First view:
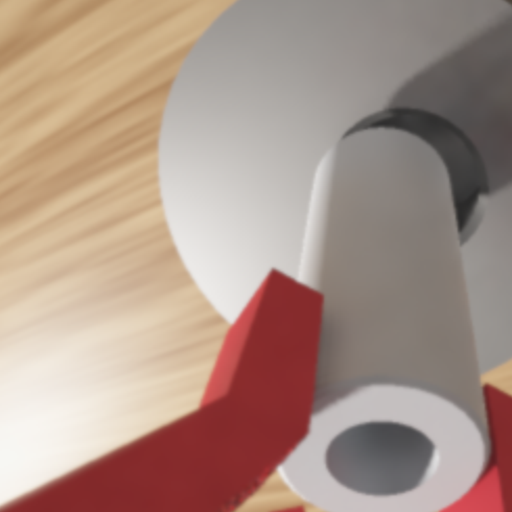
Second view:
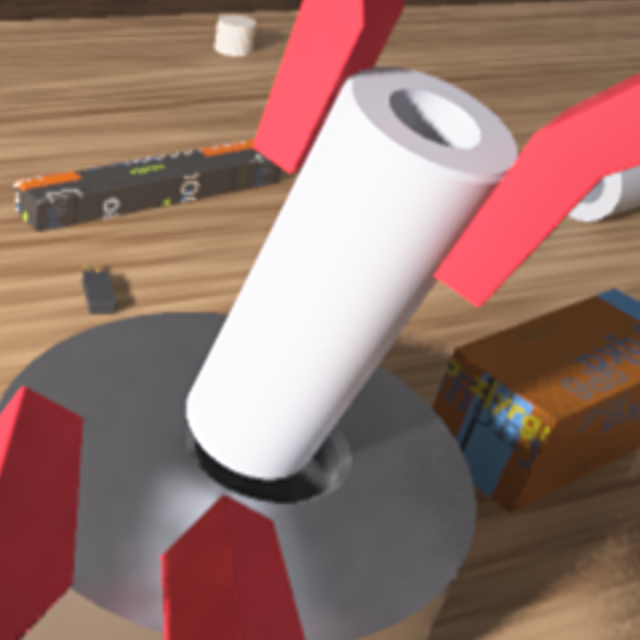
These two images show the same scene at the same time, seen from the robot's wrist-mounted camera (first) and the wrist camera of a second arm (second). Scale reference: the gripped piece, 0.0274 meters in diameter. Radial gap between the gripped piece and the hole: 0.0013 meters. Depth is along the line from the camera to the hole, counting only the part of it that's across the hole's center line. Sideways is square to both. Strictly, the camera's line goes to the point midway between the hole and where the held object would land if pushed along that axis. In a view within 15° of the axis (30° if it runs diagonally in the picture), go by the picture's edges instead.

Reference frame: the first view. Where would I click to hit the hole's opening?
[406, 187]
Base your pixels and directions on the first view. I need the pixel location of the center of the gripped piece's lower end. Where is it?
[381, 190]
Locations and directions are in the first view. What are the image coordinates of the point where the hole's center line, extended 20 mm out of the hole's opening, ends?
[387, 222]
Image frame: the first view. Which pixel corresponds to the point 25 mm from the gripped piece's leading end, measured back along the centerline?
[381, 257]
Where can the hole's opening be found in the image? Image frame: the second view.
[268, 444]
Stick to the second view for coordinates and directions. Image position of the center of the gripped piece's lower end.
[251, 422]
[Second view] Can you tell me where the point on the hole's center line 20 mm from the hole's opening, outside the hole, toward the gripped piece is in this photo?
[287, 366]
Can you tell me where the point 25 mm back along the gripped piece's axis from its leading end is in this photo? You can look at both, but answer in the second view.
[302, 338]
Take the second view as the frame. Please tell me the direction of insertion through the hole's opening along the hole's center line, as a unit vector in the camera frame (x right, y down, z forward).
[-0.07, 0.77, 0.64]
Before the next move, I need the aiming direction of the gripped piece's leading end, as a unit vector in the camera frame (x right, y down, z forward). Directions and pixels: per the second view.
[-0.26, 0.63, 0.74]
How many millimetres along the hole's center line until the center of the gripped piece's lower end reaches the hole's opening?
4.7 mm
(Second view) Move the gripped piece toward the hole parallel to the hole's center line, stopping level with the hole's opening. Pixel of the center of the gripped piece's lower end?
[248, 439]
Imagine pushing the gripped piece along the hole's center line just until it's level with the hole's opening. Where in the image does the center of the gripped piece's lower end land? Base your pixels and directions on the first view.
[386, 183]
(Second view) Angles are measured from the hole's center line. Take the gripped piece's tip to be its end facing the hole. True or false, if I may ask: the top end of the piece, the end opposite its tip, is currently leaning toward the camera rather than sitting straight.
True
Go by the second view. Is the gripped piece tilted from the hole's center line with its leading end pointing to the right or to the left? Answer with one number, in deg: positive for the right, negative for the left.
-13
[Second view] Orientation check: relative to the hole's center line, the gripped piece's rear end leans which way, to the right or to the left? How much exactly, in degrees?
right, 13°
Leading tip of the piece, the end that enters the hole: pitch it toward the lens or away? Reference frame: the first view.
Away
